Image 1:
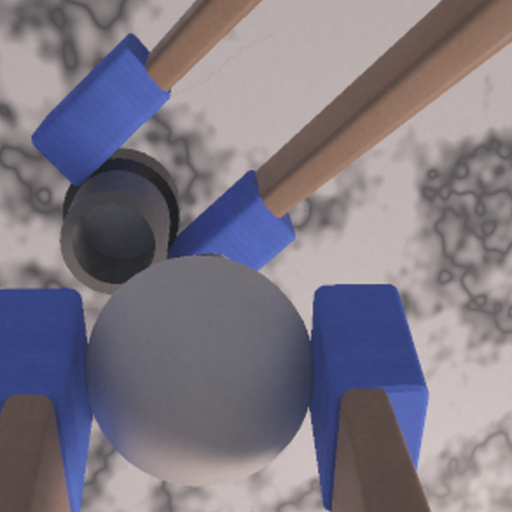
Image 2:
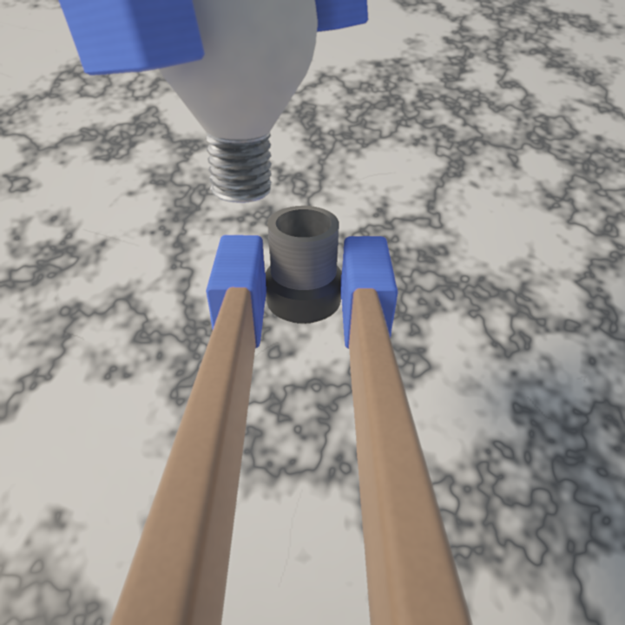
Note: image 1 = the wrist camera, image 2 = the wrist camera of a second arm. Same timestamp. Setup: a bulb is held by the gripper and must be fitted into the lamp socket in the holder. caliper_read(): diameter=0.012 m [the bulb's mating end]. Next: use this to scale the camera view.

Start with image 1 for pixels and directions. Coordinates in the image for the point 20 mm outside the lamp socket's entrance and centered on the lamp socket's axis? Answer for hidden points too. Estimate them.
(101, 291)

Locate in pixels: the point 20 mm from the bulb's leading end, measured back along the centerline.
(203, 346)

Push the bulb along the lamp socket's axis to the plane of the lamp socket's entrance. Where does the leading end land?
(209, 263)

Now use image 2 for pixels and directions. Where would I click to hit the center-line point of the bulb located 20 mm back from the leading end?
(235, 79)

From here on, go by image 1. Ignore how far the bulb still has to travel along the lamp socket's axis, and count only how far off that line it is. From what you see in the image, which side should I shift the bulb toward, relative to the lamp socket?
The left

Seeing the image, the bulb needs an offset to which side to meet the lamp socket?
The left

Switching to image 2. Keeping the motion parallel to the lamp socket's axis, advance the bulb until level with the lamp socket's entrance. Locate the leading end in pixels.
(246, 243)

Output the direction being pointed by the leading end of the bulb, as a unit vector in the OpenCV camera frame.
[-0.05, 0.77, 0.63]

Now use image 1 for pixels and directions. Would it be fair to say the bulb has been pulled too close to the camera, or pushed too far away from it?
pushed

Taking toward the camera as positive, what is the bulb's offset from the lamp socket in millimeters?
-0.7 mm

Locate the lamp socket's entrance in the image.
(113, 244)

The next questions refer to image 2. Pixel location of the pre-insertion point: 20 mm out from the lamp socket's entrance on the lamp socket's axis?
(303, 134)

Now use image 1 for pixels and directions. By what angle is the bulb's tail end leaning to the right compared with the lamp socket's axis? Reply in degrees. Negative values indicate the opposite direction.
-2

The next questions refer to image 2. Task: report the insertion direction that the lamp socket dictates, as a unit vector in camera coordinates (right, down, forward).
[-0.01, 0.76, 0.65]

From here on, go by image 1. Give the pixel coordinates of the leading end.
(209, 290)

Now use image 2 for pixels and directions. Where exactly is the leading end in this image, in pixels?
(241, 190)

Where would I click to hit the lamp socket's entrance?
(303, 222)

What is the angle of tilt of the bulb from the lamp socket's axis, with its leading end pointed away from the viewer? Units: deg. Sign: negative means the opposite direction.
-1

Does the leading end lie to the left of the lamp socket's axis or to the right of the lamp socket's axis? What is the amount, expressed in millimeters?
12.6 mm left
